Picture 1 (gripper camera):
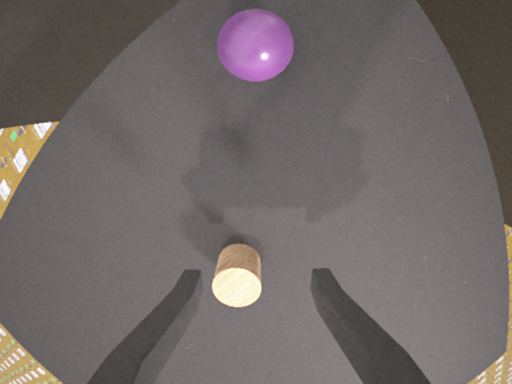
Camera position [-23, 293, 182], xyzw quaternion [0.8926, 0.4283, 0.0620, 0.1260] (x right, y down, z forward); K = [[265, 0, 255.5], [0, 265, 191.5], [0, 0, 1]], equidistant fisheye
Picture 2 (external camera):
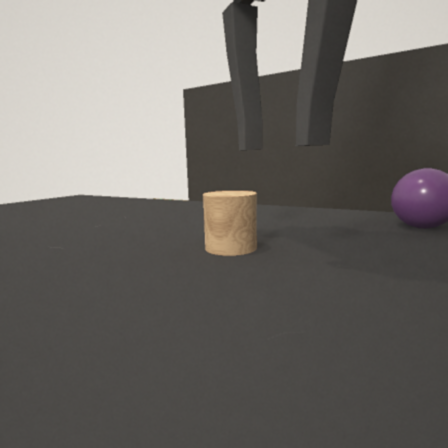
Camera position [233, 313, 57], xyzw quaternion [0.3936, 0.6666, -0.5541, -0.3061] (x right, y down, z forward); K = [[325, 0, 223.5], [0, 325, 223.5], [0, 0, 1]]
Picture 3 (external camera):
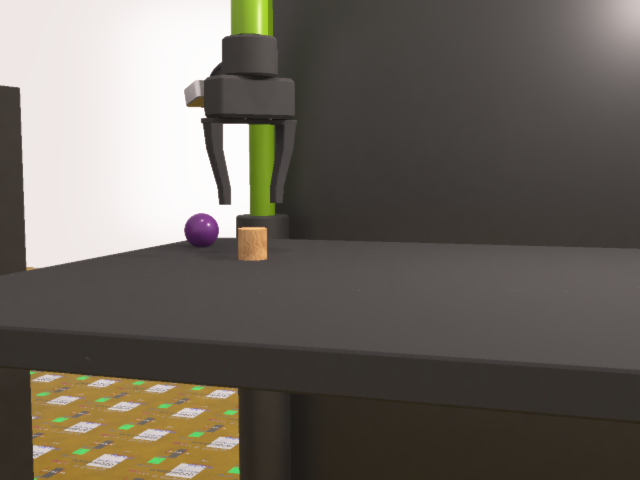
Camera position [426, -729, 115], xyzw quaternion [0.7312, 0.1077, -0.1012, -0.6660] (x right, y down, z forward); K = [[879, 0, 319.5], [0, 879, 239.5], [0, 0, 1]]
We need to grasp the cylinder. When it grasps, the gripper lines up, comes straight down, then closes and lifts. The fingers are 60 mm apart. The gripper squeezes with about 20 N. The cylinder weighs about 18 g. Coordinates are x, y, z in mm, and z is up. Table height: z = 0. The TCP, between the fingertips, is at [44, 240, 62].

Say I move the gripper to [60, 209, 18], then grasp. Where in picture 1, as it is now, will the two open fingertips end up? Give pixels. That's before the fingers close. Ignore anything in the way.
[198, 279] and [277, 280]

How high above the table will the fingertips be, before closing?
18 mm

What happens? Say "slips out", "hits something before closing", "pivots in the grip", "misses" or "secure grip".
secure grip
